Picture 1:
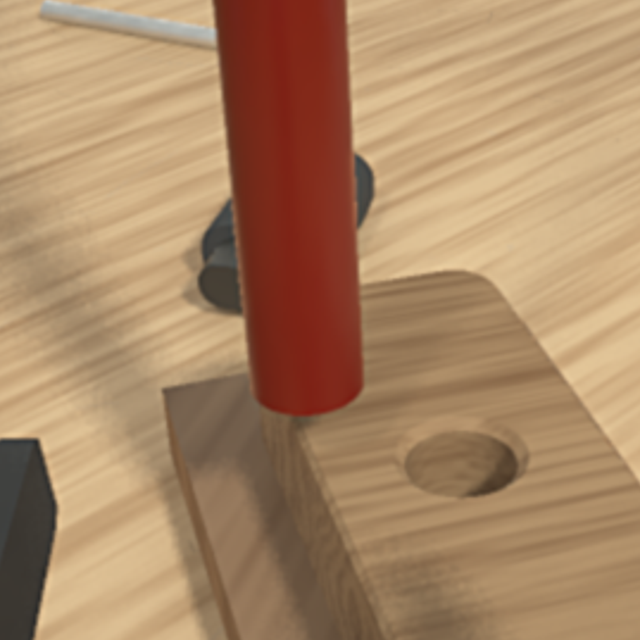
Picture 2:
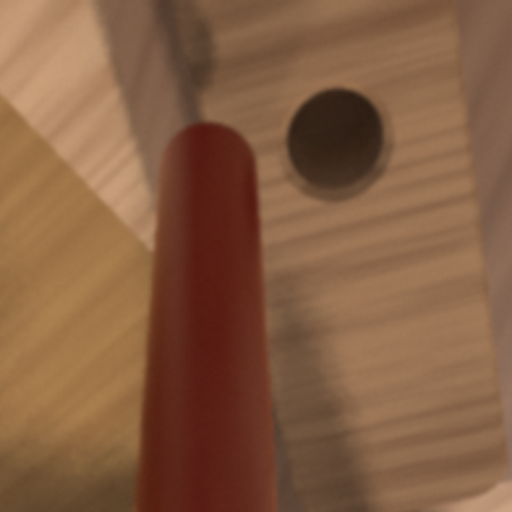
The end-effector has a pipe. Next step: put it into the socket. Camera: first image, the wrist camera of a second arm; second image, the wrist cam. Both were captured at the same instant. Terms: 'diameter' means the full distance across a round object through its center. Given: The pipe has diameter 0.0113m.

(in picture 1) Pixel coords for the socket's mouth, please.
(461, 455)

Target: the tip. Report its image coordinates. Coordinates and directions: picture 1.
(307, 383)

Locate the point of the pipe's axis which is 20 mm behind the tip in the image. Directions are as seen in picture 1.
(294, 200)

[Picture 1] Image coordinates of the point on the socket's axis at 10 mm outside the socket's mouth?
(461, 374)

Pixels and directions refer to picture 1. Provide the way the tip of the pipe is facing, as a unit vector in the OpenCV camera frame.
[0.01, 0.83, 0.56]

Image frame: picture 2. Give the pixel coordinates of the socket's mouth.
(335, 143)

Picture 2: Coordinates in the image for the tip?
(208, 173)

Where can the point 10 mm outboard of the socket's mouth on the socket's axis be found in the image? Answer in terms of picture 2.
(341, 177)

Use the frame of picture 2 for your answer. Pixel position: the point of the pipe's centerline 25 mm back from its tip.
(207, 271)

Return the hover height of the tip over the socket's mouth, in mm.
9.4 mm

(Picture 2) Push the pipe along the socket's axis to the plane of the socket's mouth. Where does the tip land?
(208, 141)

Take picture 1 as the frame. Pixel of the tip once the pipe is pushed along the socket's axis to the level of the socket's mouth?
(312, 460)

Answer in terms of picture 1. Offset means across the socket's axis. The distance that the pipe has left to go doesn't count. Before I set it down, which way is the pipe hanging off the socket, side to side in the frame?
Left

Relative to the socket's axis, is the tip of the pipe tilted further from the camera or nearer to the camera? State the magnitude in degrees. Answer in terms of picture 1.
nearer, 1°

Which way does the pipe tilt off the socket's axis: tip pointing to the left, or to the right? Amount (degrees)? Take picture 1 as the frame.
0°

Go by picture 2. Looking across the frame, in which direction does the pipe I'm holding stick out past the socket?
To the left.

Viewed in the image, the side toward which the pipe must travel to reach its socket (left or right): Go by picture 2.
Right

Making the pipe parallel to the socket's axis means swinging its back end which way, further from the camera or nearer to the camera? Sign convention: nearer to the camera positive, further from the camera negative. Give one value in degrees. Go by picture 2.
-1
